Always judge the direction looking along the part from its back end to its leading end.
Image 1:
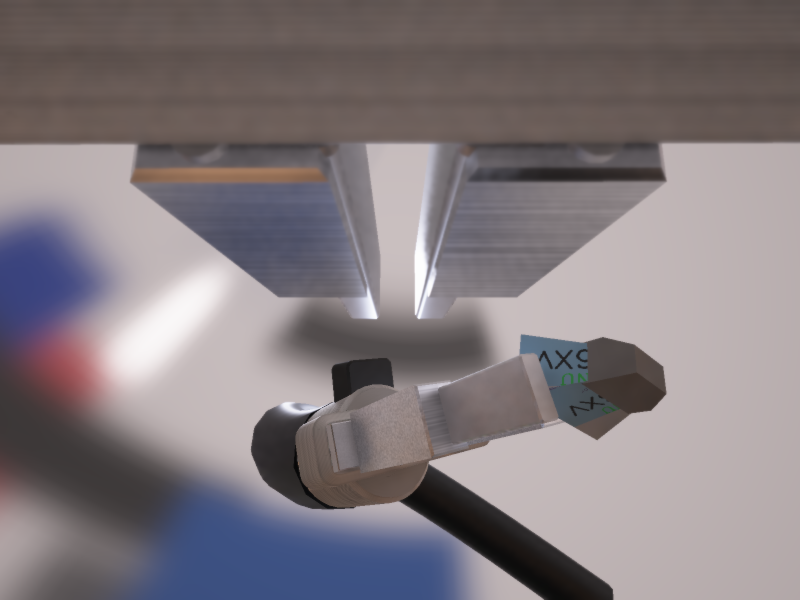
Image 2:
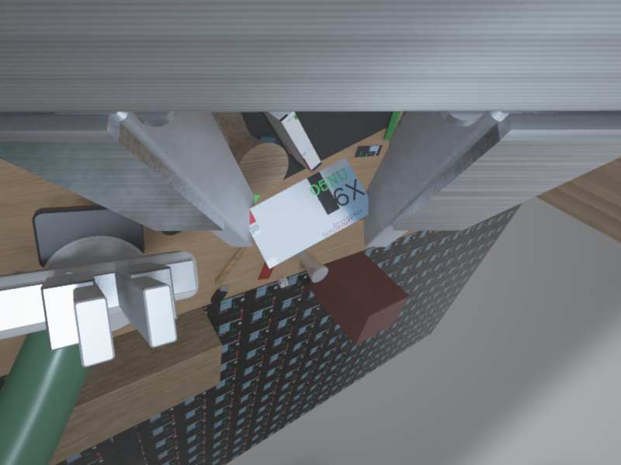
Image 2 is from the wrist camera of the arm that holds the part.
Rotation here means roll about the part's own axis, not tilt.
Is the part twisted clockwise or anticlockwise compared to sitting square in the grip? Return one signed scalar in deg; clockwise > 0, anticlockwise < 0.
-29
